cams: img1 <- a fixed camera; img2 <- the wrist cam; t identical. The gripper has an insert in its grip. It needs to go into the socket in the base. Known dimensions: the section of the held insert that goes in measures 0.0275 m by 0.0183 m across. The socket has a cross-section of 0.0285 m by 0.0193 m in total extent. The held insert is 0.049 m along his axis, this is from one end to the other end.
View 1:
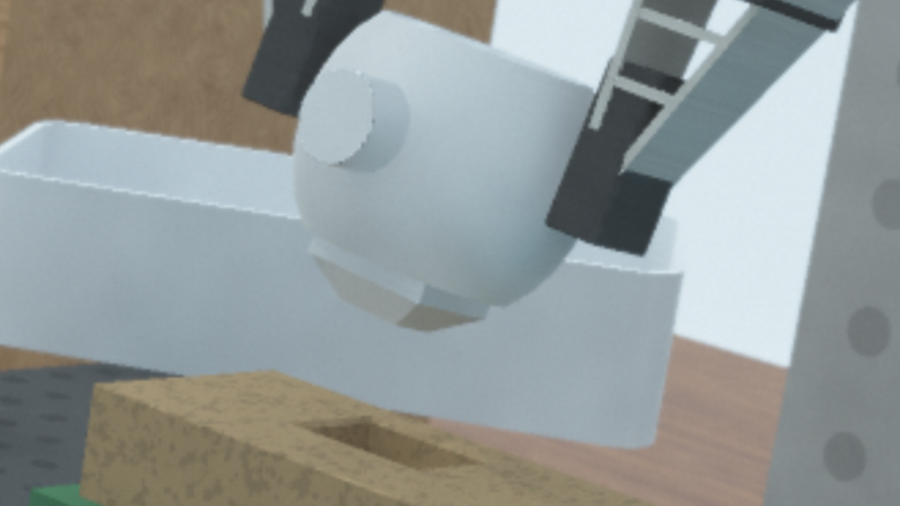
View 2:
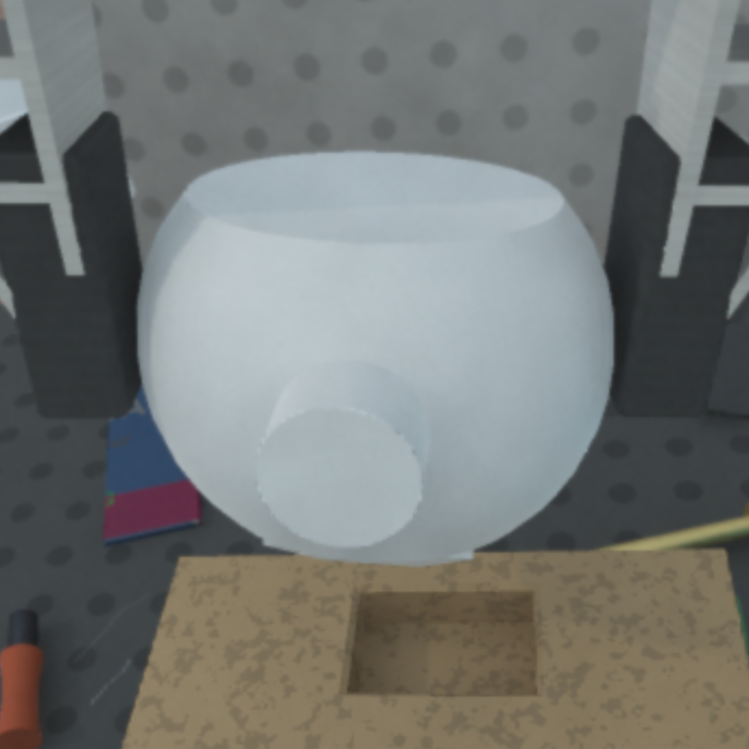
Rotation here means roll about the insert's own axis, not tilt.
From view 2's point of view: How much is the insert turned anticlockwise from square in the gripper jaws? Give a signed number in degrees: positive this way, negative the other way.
-7
